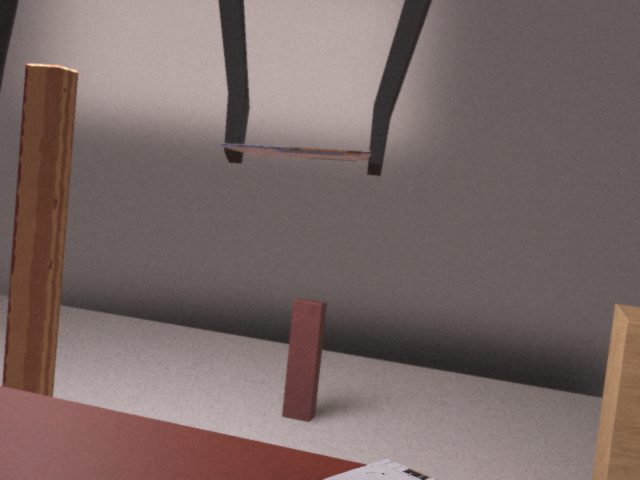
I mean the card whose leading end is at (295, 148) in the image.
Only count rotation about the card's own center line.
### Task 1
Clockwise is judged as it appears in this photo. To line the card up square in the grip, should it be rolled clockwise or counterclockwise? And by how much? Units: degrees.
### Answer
2° clockwise
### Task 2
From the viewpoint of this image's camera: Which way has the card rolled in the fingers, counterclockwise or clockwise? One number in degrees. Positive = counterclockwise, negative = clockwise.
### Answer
2
